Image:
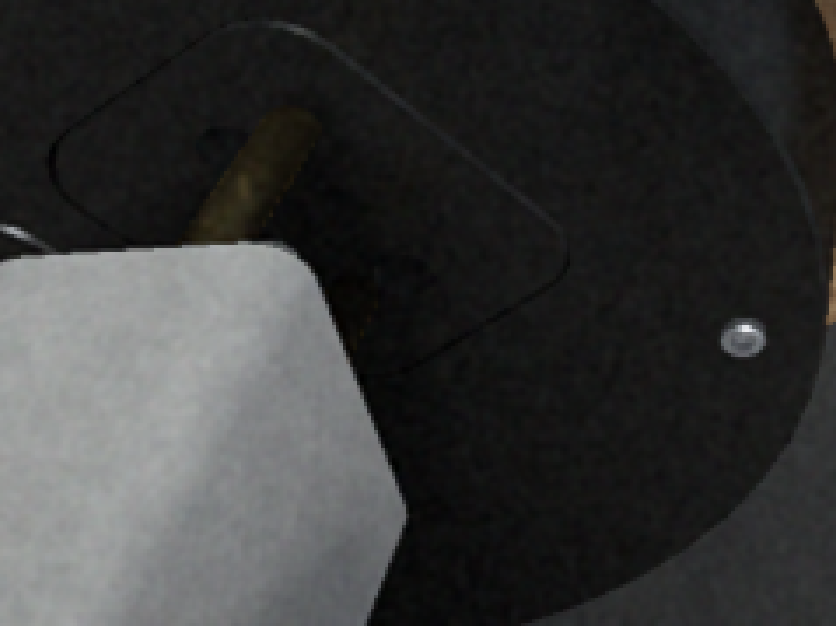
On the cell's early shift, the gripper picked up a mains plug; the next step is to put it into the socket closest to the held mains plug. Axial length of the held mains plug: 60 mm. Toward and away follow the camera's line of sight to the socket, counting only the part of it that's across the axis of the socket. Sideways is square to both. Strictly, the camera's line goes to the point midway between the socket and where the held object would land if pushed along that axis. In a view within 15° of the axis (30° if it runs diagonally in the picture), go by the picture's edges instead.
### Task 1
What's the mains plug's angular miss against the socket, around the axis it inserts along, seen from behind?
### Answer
33 degrees clockwise

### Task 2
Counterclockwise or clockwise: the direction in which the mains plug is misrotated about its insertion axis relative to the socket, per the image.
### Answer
clockwise

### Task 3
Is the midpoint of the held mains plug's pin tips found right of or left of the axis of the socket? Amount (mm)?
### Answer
Right, 0.2 mm

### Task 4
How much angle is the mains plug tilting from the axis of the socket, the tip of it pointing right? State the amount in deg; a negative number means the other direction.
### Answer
0

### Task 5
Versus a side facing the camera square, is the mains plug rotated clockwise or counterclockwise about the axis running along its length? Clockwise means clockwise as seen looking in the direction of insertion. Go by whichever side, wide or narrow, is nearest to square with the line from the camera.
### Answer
Counterclockwise

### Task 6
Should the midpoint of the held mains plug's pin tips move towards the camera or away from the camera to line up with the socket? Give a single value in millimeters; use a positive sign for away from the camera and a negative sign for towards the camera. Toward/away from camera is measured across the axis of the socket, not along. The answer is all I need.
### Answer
3.9

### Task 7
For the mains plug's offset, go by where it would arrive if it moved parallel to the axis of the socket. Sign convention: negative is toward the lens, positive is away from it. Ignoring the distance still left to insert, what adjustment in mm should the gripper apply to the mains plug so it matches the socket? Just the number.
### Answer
3.9
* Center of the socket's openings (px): [320, 215]
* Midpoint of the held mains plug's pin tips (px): [327, 208]
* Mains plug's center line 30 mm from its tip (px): [123, 563]
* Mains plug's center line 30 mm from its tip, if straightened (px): [123, 563]
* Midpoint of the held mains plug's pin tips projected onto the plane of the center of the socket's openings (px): [339, 187]
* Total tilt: 0°
